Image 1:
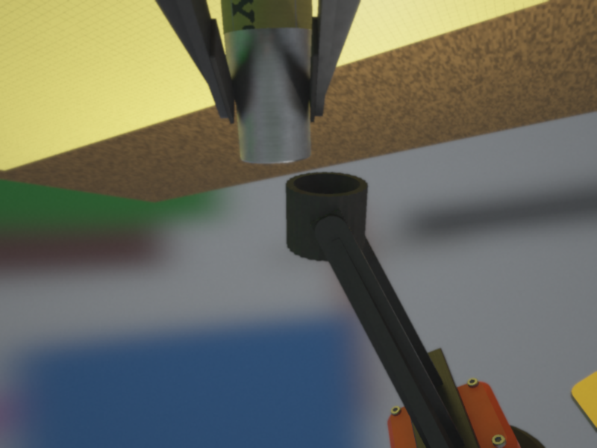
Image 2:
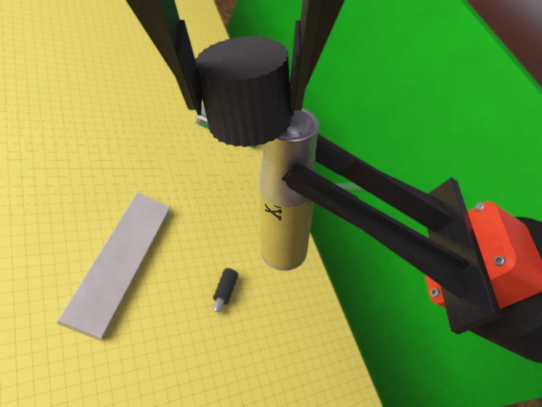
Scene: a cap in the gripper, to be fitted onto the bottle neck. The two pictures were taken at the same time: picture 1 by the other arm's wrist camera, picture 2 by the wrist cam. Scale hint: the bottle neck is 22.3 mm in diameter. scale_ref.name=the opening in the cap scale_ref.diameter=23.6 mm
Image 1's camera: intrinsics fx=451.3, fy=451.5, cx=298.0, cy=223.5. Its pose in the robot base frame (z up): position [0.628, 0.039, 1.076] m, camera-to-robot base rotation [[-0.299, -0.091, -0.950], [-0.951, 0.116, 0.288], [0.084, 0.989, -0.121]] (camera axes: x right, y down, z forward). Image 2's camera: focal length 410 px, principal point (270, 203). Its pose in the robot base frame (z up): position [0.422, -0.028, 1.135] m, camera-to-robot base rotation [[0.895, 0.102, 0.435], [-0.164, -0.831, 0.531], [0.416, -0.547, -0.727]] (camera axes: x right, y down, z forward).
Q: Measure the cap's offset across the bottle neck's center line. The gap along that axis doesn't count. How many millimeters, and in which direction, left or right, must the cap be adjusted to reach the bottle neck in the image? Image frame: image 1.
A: 16.6 mm, left
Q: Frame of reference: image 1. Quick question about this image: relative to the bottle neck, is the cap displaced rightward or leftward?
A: It's displaced rightward.
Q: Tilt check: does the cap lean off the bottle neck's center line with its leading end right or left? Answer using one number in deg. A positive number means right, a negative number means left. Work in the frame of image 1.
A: 2
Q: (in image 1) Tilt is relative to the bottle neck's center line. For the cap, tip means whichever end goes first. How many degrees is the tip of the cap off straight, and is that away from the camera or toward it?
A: 5°, toward the camera
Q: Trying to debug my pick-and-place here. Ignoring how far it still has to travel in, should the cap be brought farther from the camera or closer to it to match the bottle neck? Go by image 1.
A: Closer
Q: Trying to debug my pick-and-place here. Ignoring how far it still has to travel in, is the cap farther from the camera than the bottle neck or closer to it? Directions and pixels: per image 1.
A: Farther
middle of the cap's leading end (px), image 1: (326, 183)
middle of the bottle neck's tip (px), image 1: (276, 157)
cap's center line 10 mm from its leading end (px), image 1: (326, 209)
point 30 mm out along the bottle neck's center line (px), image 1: (281, 246)
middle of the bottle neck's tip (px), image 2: (290, 122)
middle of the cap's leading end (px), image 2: (250, 121)
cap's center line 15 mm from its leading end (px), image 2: (244, 82)
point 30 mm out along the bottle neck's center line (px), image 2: (294, 51)
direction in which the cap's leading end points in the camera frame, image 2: [0.08, 0.70, 0.71]
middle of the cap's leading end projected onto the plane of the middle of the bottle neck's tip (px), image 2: (251, 147)
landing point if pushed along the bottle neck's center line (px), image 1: (325, 148)
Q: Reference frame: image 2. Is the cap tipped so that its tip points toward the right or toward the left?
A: Its tip points toward the right.
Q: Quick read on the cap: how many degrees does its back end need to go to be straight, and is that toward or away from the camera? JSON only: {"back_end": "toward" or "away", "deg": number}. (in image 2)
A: {"back_end": "toward", "deg": 3}
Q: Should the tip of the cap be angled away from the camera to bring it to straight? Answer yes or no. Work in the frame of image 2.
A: yes
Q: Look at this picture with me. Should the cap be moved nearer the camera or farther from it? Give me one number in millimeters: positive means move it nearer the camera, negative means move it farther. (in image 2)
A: -15.6 mm
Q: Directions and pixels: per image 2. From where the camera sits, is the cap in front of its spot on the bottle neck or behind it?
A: in front
